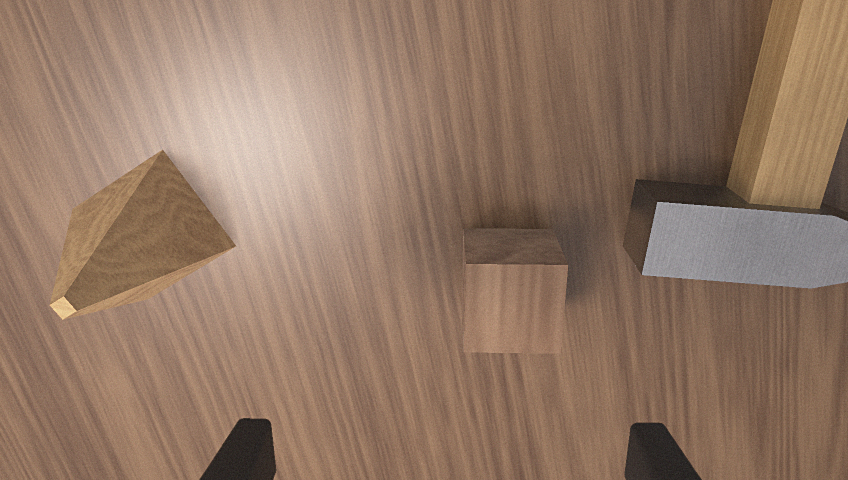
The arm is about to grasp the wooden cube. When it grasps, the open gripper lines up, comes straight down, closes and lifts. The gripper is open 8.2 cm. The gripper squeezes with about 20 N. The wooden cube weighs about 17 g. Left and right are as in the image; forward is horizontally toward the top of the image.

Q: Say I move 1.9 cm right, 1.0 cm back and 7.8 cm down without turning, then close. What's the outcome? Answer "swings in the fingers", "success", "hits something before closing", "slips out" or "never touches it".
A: success

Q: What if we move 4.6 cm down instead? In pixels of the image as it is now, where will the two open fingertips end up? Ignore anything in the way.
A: (310, 346) and (587, 349)

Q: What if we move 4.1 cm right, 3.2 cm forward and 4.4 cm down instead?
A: (449, 251) and (750, 252)

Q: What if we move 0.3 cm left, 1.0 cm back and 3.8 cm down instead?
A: (295, 390) and (577, 393)

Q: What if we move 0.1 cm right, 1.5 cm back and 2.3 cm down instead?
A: (301, 437) and (603, 440)

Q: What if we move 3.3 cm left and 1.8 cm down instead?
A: (163, 399) and (479, 402)

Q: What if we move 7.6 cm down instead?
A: (326, 300) and (569, 302)
